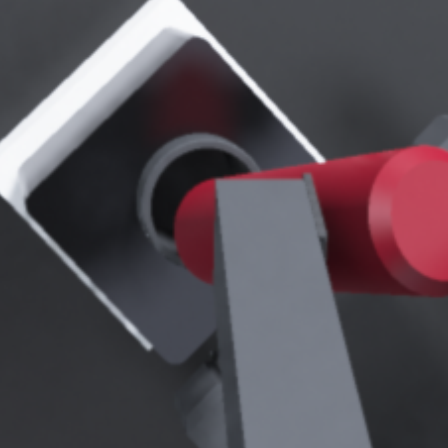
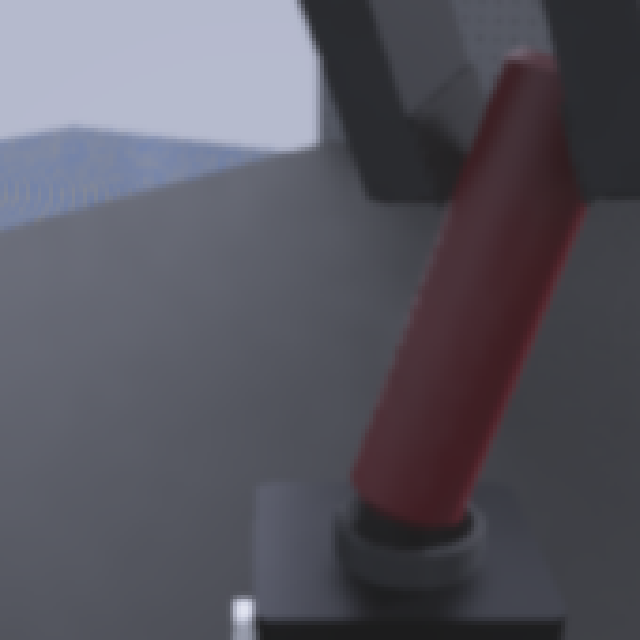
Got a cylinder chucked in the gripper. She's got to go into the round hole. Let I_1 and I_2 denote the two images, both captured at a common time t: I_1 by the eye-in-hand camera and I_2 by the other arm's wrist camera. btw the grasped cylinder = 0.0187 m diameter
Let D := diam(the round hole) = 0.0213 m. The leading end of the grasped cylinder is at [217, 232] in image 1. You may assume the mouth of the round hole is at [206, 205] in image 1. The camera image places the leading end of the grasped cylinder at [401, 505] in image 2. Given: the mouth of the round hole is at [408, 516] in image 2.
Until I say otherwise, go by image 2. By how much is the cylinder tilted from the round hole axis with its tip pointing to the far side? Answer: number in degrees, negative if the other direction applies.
-6
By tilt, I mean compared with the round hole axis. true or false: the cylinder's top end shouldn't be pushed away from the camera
true
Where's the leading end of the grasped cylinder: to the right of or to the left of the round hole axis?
Left
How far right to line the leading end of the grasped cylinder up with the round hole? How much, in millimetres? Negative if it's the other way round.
1.3
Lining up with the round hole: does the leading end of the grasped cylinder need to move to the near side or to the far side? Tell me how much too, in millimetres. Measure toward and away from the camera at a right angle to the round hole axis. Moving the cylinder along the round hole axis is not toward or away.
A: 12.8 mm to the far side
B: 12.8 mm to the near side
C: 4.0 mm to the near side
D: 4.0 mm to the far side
D
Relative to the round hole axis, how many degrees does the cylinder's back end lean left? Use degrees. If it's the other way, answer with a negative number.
-17
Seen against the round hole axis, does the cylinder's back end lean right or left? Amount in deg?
Right, 17 degrees
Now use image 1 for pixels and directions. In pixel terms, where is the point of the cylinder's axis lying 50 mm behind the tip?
[355, 224]
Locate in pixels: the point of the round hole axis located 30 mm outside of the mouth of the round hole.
[247, 247]
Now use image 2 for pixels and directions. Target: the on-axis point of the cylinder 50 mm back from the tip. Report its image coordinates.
[516, 208]
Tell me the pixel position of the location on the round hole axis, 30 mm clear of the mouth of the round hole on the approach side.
[417, 345]
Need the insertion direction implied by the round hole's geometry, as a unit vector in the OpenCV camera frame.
[0.00, 0.93, 0.36]
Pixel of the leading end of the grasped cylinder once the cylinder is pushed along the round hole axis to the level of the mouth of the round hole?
[400, 528]
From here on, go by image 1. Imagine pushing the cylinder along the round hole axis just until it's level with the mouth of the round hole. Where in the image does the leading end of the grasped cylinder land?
[212, 226]
